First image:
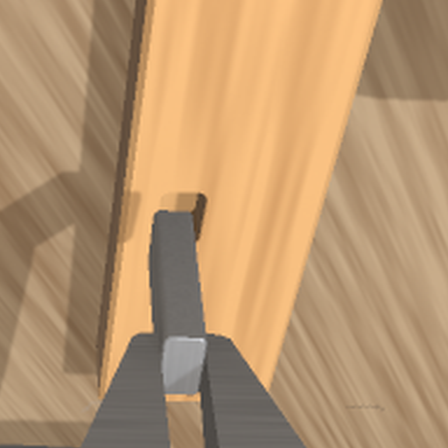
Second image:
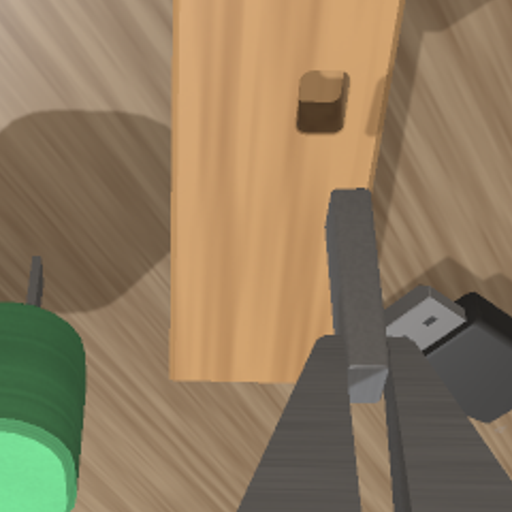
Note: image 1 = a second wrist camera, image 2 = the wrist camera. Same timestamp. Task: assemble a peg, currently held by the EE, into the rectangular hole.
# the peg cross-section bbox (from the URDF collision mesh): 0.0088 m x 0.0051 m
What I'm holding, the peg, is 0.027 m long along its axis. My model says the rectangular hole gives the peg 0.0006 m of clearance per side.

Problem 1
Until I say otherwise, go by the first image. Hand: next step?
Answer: Tilt the peg's rear end 9.3 degrees away from the camera, pivoting on its tip. Shift the peg 1.8 mm right and 8.2 mm away from the camera. Then push it straight in.
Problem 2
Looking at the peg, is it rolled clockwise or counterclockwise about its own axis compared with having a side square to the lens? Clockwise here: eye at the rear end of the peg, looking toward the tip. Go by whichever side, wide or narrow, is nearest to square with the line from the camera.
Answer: clockwise
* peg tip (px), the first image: (169, 237)
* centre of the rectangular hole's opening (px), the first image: (180, 219)
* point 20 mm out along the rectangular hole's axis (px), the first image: (191, 321)
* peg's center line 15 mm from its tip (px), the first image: (175, 305)
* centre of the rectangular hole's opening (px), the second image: (323, 103)
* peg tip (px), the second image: (347, 209)
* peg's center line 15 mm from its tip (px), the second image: (356, 302)
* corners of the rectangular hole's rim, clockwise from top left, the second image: (302, 71), (351, 72), (342, 134), (295, 133)
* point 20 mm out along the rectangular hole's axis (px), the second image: (331, 205)
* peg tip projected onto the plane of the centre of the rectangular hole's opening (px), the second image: (341, 150)
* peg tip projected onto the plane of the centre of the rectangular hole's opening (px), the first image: (164, 178)
